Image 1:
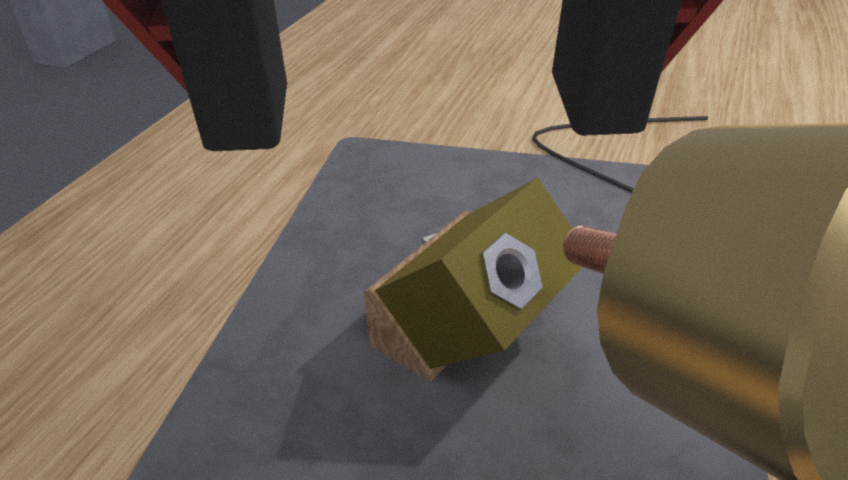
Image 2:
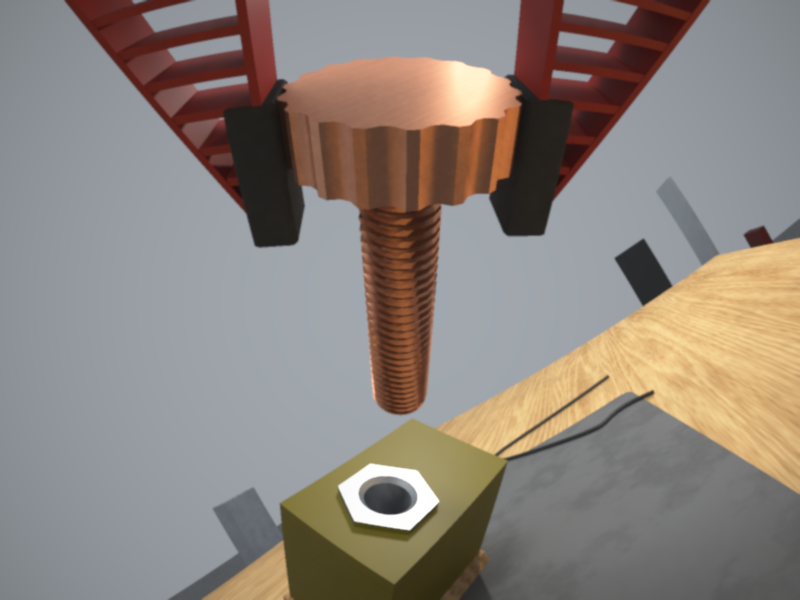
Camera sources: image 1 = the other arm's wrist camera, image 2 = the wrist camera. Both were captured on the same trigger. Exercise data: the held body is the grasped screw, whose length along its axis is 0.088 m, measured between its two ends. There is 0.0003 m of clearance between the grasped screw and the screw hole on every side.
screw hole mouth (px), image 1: [513, 270]
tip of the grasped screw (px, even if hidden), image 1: [578, 245]
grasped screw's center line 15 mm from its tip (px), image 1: [599, 250]
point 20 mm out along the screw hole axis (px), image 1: [543, 258]
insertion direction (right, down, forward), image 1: [-0.53, 0.28, 0.80]
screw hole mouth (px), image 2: [388, 494]
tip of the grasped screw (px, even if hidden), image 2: [400, 393]
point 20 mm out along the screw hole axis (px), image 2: [393, 449]
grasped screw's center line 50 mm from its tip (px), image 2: [400, 264]
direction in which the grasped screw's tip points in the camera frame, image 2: [0.00, 0.70, 0.72]
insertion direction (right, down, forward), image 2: [-0.10, 0.95, 0.30]
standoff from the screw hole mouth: 41.1 mm
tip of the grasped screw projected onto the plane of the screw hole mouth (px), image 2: [388, 494]
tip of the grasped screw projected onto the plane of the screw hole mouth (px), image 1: [513, 270]
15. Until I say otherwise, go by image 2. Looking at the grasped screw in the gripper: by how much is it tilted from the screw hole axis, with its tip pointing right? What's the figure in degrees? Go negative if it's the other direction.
3
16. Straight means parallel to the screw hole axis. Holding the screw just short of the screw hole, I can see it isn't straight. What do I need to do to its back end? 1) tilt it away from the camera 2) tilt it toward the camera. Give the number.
1
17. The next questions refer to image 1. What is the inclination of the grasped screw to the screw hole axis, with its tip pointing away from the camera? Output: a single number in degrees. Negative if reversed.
22
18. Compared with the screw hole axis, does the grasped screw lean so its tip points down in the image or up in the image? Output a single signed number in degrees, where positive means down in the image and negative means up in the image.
-19
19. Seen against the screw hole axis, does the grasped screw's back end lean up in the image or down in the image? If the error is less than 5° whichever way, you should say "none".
down
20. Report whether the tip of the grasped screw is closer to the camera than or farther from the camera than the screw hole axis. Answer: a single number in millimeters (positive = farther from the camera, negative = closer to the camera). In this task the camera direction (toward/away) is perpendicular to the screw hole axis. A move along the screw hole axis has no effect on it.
0.0
